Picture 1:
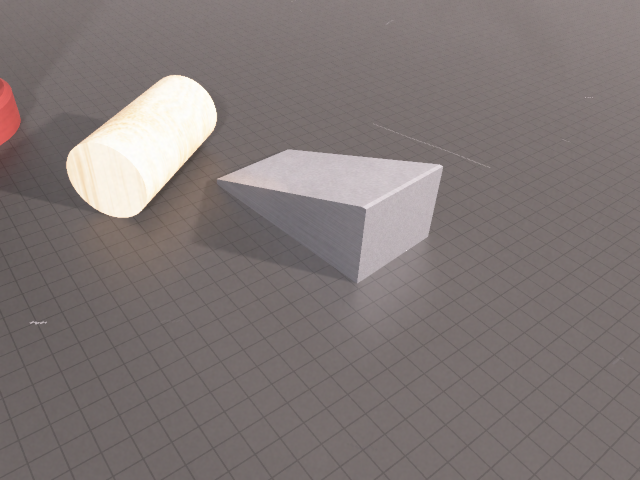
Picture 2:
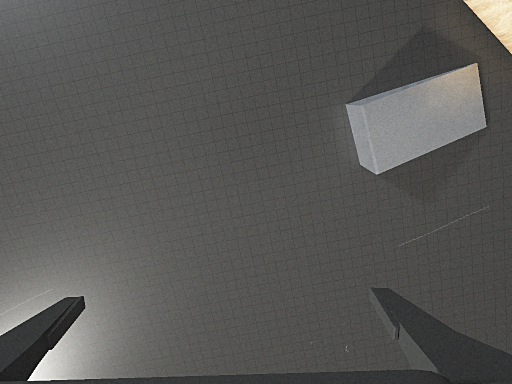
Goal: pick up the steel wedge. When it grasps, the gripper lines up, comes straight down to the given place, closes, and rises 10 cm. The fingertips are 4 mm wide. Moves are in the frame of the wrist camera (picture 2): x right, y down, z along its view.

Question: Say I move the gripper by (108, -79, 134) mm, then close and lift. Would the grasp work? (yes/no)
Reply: no

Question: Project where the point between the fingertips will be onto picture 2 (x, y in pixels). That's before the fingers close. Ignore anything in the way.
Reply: (398, 126)

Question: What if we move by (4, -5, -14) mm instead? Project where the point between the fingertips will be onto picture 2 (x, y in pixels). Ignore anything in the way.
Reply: (236, 292)

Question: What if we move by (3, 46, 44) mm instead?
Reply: (241, 371)

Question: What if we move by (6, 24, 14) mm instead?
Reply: (246, 353)

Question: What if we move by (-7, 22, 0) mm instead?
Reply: (206, 366)
